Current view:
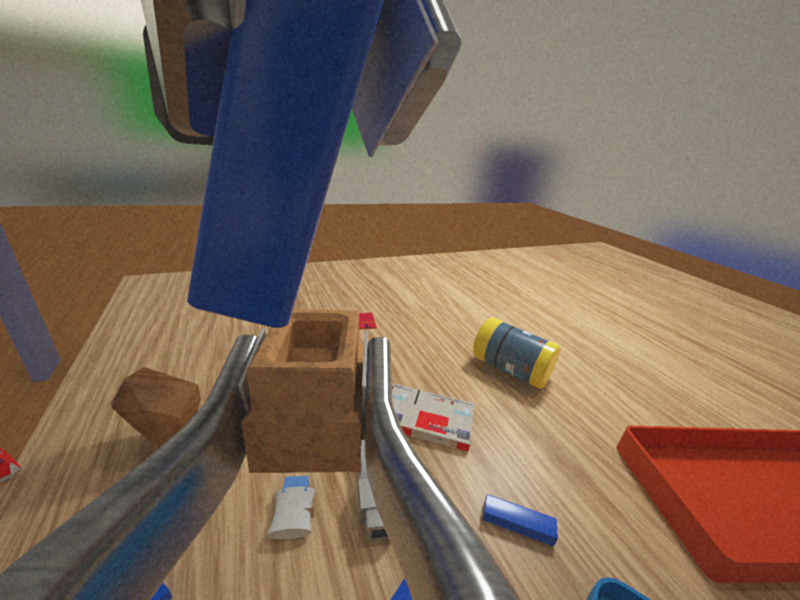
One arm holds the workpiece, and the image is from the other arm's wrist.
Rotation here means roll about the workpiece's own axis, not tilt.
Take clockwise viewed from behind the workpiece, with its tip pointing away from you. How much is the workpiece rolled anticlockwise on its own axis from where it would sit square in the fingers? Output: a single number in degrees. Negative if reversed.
-26
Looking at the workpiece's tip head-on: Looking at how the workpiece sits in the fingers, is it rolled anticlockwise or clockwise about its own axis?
Anticlockwise
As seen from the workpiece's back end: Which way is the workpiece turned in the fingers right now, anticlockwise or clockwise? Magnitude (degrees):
26 degrees clockwise
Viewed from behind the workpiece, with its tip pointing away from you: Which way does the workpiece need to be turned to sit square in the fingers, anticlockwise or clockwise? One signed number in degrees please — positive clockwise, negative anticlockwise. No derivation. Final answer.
-26
